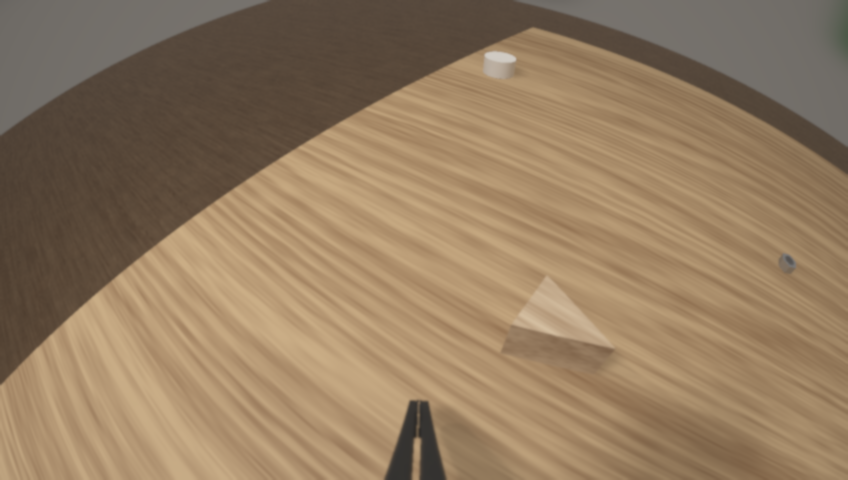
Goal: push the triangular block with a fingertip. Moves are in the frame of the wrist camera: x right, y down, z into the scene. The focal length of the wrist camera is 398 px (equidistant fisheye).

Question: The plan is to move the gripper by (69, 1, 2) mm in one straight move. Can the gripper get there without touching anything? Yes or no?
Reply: Yes

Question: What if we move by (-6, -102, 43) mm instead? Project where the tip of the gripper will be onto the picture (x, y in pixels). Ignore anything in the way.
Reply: (405, 141)

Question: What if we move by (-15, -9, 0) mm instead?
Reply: (376, 382)

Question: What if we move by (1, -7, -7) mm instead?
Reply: (421, 393)

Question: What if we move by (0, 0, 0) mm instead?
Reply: (418, 406)

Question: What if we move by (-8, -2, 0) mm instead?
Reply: (396, 399)
